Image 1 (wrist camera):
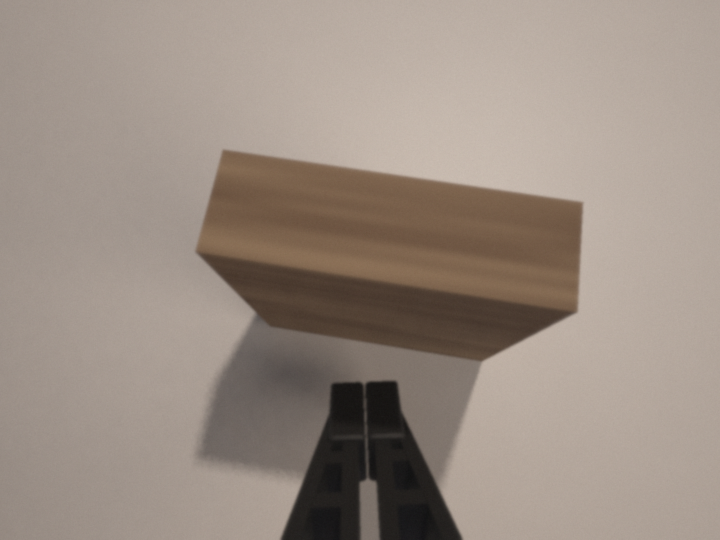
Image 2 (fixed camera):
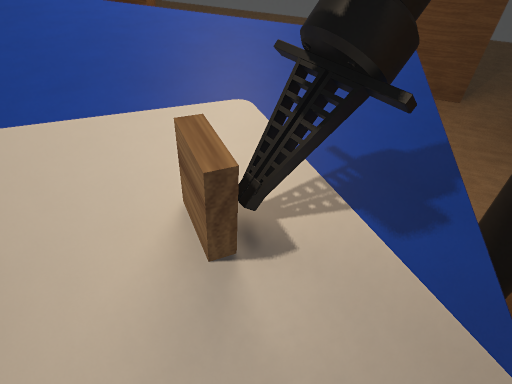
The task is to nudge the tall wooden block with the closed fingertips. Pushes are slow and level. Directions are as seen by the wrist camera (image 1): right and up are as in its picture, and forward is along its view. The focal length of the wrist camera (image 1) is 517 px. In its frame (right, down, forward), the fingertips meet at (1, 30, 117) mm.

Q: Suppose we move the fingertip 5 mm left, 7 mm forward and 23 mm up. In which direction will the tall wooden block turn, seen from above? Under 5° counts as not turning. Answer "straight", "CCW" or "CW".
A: CW
